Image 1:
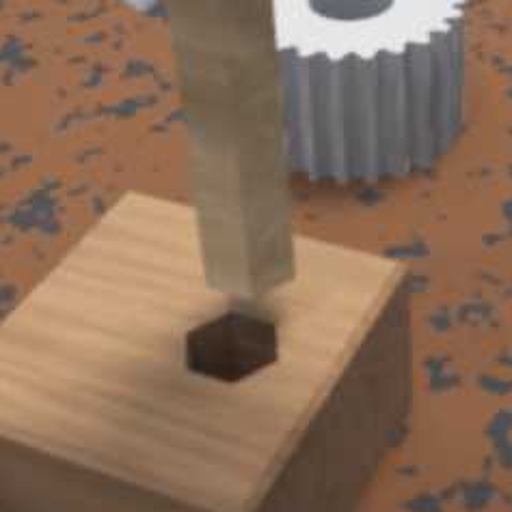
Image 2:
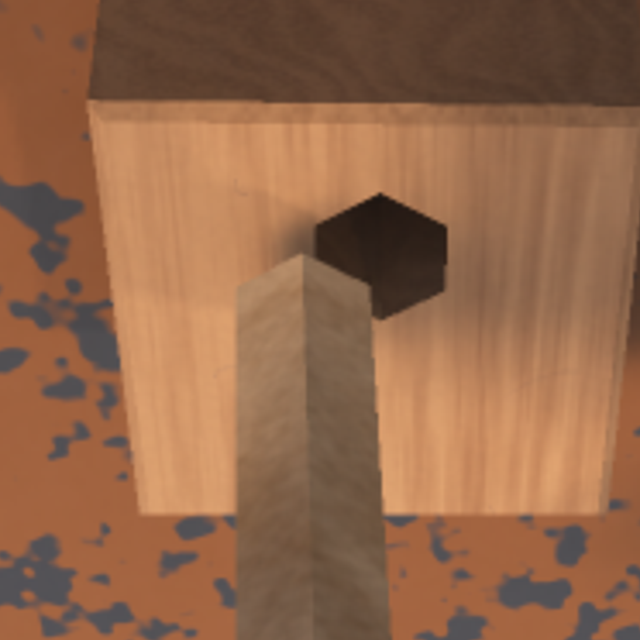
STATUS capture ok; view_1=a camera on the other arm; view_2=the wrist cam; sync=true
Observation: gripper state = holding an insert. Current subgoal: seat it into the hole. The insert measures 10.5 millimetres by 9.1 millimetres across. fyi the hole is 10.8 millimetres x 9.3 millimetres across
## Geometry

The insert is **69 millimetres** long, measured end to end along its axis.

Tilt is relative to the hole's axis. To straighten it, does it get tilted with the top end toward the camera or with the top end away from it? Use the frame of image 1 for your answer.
Top away
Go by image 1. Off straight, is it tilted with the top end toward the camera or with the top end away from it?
Top toward
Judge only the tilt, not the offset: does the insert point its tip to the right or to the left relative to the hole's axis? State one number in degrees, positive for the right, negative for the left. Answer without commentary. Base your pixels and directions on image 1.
0
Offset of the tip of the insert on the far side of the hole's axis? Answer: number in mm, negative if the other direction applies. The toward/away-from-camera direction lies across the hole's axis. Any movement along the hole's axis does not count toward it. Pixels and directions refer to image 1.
+4.5
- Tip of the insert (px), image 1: [250, 264]
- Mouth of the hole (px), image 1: [231, 346]
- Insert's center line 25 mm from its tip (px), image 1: [228, 62]
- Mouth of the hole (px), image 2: [381, 258]
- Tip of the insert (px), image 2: [304, 318]
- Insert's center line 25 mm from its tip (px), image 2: [312, 565]
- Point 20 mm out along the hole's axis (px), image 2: [384, 447]
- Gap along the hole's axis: 6.7 mm
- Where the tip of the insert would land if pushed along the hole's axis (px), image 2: [305, 258]
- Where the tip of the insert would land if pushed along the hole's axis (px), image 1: [255, 313]
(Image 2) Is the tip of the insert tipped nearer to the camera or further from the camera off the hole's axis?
Further
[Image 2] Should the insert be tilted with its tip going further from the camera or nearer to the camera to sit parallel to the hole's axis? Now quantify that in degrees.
Nearer, 2°
